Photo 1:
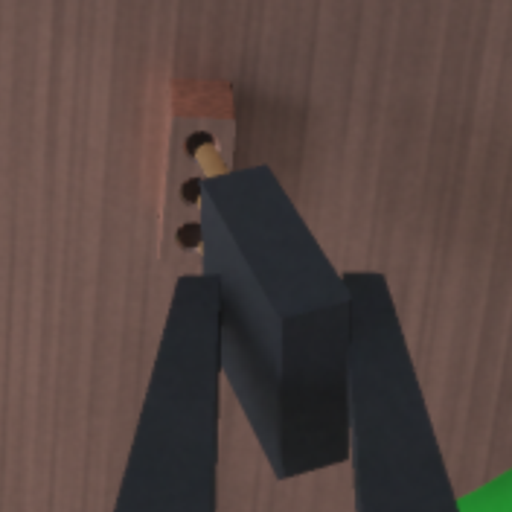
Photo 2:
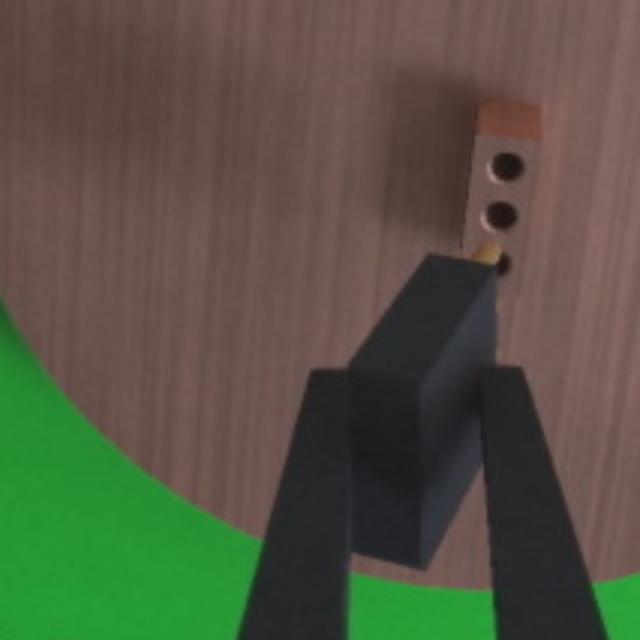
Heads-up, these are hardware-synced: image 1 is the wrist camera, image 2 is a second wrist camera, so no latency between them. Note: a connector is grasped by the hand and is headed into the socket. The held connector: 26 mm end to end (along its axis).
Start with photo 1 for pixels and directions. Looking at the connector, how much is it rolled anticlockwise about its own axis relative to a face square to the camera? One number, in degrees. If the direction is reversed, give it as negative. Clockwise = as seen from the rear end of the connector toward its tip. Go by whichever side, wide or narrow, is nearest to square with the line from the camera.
-23
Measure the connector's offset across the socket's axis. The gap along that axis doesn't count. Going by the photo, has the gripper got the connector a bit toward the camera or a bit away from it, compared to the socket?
A bit toward the camera, 4.1 mm.
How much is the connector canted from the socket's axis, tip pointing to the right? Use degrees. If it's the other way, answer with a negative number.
-16
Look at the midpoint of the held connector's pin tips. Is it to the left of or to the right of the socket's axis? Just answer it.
right
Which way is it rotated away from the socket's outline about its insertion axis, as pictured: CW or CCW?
CCW
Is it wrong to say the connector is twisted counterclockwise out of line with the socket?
No
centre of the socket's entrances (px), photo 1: (197, 192)
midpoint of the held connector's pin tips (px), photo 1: (207, 200)
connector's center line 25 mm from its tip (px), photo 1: (311, 385)
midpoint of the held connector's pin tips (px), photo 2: (489, 301)
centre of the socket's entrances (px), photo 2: (500, 217)
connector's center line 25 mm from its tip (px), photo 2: (388, 465)
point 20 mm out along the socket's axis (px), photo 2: (496, 344)
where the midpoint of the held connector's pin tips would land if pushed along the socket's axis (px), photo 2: (491, 256)
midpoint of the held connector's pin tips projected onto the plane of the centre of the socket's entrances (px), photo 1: (203, 155)
